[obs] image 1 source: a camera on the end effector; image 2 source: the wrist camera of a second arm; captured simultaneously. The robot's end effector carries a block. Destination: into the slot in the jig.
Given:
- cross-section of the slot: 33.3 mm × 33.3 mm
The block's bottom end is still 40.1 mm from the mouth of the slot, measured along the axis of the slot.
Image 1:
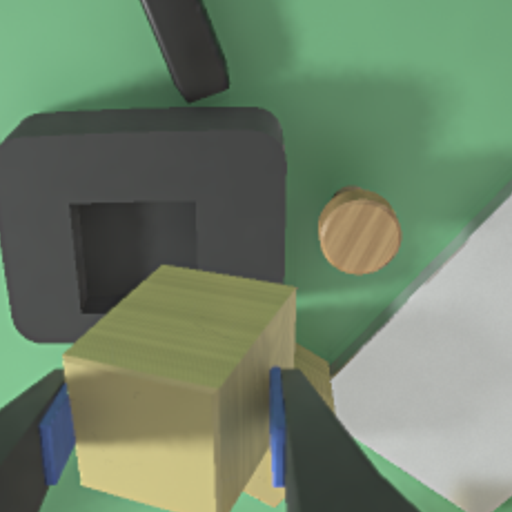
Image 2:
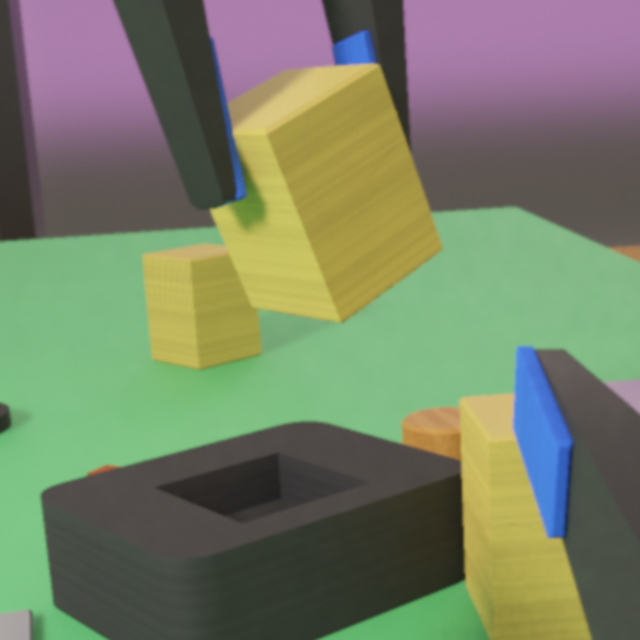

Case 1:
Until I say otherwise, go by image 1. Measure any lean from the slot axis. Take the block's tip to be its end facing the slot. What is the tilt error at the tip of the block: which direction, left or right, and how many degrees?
Right, 21°

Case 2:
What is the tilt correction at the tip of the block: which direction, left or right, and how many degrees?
Left, 21°

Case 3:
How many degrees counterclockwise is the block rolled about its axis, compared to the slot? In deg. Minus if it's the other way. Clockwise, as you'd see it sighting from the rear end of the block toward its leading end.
0
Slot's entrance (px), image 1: [135, 259]
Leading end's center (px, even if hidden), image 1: [229, 336]
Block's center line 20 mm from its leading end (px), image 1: [192, 381]
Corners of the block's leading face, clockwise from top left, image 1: [168, 267], [294, 288], [290, 403], [174, 378]
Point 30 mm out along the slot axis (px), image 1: [120, 313]
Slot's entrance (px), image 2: [261, 485]
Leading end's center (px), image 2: [347, 281]
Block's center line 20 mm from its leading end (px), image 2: [315, 198]
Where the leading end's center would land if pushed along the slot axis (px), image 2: [357, 457]
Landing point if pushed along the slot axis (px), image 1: [233, 260]

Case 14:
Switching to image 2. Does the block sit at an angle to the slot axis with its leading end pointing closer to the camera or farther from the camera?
Farther

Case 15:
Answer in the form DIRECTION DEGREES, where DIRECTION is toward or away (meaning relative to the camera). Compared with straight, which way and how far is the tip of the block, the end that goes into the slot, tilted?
away 13
